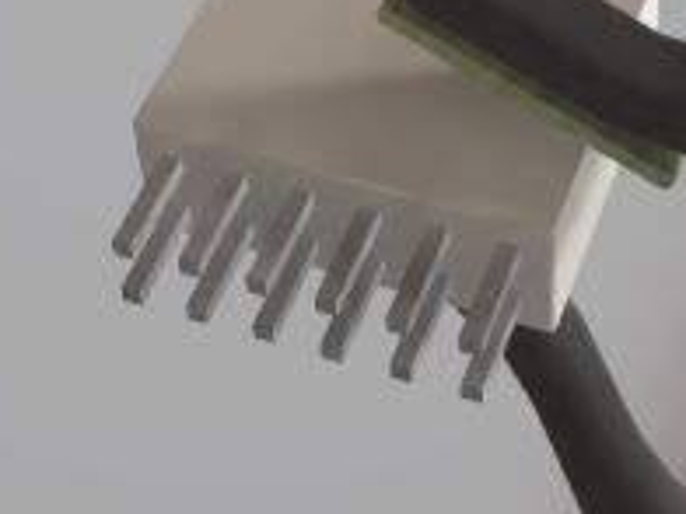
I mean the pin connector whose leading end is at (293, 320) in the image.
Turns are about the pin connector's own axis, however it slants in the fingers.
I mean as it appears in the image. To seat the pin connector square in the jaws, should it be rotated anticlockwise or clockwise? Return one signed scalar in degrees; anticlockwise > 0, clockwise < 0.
-27

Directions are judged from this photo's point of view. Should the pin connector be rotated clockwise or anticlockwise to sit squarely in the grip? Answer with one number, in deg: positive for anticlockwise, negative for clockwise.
-27

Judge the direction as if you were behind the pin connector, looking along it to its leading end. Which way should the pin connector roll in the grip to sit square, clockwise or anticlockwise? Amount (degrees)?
27° anticlockwise
